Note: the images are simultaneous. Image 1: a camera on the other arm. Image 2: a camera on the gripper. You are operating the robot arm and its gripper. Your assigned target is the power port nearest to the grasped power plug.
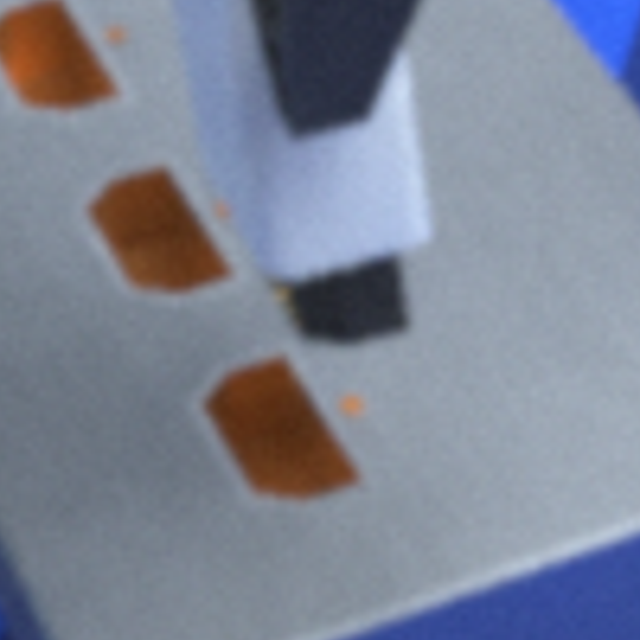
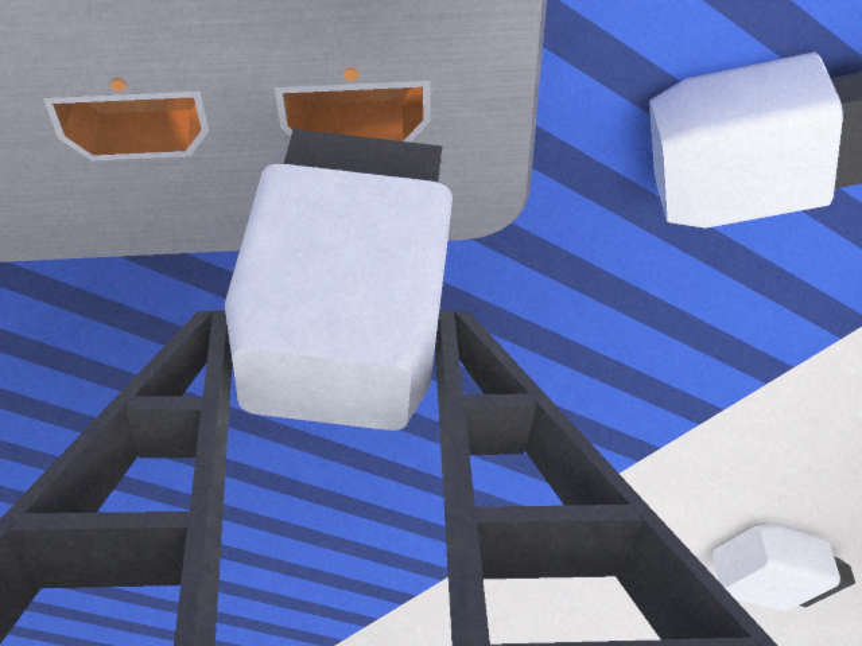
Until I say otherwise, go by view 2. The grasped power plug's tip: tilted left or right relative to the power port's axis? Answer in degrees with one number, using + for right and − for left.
9
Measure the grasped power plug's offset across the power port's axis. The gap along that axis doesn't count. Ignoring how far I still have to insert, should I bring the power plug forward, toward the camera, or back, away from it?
I should bring it back.
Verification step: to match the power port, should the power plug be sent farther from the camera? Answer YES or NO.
YES
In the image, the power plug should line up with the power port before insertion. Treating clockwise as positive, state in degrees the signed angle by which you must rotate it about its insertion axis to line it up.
-4°
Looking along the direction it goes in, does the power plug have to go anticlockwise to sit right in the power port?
Yes
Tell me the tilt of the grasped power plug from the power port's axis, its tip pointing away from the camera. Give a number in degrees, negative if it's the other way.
0
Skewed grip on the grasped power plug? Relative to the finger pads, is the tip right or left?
right
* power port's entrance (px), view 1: (275, 432)
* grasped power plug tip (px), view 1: (329, 292)
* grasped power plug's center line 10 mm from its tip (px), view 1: (313, 195)
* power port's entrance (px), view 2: (355, 117)
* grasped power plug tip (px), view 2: (367, 162)
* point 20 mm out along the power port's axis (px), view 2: (356, 219)
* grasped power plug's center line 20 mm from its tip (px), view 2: (343, 280)
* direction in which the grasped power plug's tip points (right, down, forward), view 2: [0.10, -0.78, 0.62]
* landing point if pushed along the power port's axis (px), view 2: (365, 81)
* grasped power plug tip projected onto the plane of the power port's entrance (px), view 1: (344, 423)
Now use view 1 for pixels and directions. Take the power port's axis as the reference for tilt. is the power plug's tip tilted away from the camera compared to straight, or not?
no
